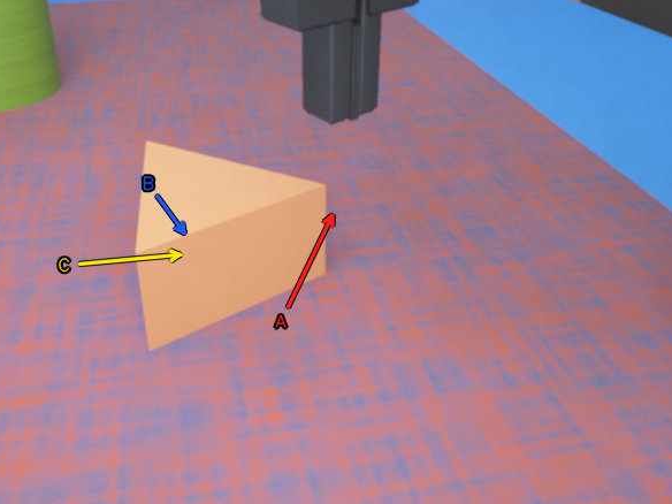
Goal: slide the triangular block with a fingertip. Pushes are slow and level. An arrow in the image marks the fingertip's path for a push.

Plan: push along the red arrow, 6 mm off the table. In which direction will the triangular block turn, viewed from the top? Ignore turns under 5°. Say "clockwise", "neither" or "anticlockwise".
anticlockwise

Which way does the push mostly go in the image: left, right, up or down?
up

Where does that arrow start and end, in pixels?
From [288, 307] to [332, 215]
